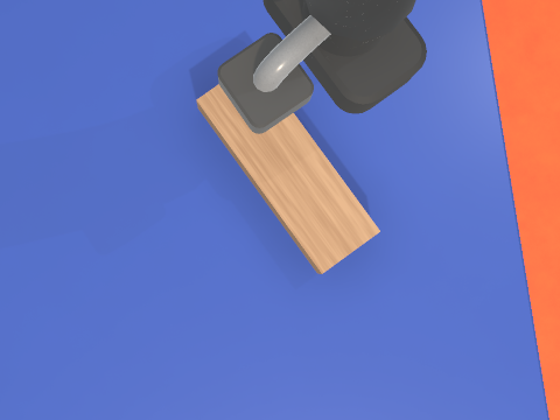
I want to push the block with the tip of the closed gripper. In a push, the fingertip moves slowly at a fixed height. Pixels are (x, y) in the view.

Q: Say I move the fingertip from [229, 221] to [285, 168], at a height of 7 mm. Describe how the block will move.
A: It slides along with almost no turn.
